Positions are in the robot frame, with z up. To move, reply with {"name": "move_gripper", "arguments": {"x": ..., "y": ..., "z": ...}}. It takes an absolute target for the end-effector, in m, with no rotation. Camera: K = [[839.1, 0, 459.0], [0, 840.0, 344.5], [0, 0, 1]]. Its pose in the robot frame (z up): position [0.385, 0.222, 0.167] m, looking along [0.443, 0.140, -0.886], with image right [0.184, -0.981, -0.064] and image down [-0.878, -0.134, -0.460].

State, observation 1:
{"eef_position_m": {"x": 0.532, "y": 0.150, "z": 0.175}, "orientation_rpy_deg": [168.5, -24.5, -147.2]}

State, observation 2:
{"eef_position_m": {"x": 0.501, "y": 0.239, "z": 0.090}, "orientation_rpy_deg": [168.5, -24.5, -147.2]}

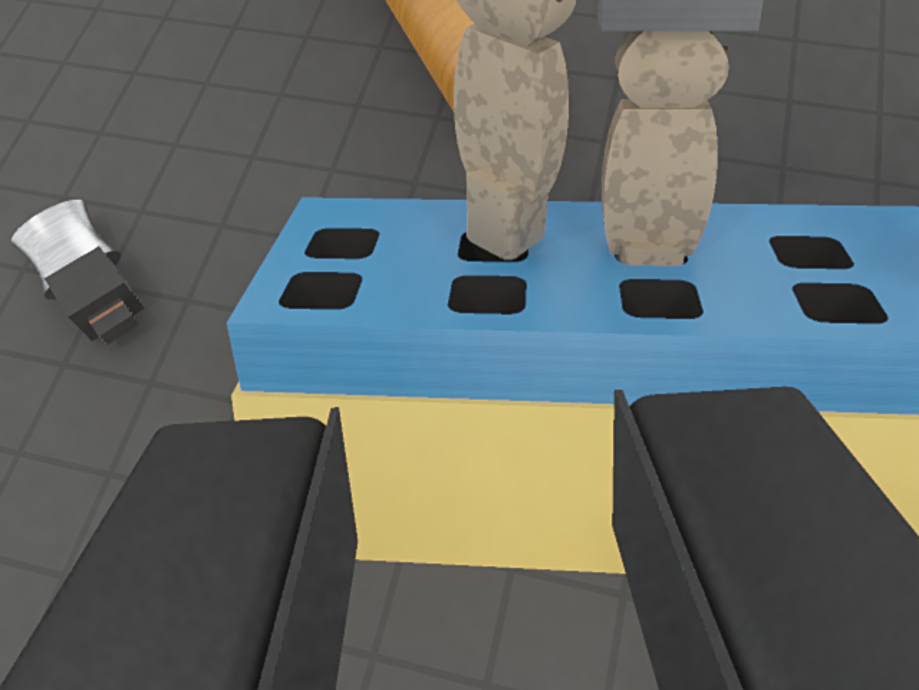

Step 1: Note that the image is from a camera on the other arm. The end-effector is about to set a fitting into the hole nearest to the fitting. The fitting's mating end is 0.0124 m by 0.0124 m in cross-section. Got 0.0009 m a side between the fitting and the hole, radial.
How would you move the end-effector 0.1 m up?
{"name": "move_gripper", "arguments": {"x": 0.501, "y": 0.239, "z": 0.190}}
